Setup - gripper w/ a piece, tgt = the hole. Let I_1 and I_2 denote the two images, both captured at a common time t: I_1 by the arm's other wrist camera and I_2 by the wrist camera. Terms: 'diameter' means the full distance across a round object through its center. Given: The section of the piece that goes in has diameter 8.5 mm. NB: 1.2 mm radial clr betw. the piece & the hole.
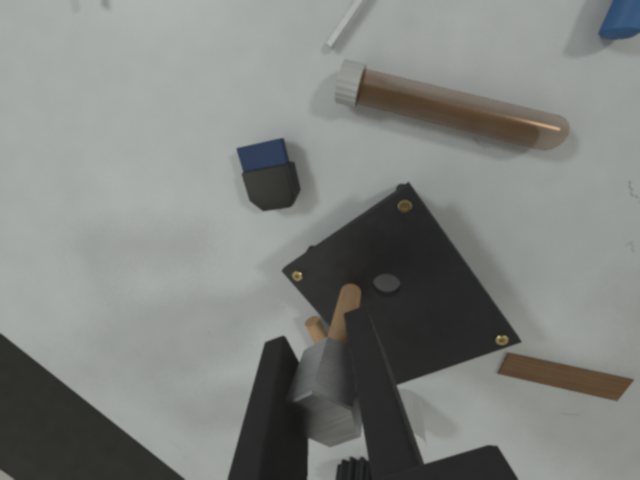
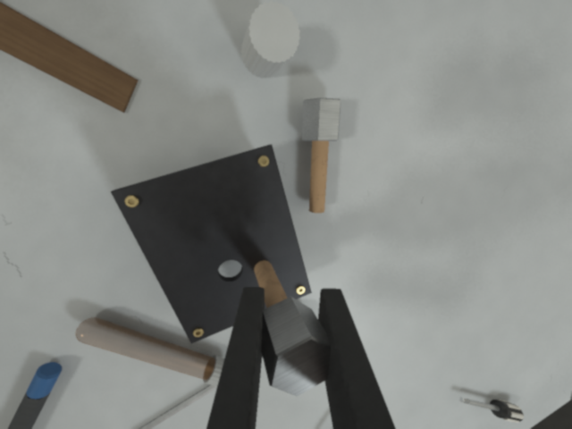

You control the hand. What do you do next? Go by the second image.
Shift the piece 15 mm left and 4 mm towards the camera. Then slide it straight in.
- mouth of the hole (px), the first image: (386, 285)
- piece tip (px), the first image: (350, 292)
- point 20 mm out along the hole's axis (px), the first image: (385, 317)
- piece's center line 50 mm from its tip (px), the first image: (326, 401)
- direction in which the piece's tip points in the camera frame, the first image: [0.23, -0.39, 0.89]
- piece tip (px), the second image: (263, 268)
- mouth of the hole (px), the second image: (230, 271)
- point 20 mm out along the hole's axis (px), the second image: (234, 296)
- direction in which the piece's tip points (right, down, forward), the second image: [-0.28, -0.28, 0.92]
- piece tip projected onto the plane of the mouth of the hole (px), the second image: (263, 268)
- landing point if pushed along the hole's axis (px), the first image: (351, 292)
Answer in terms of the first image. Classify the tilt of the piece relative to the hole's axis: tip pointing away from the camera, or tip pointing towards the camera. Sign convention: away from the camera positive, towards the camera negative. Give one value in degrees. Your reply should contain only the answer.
0
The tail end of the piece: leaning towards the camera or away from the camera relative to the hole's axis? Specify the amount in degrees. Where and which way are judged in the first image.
0°
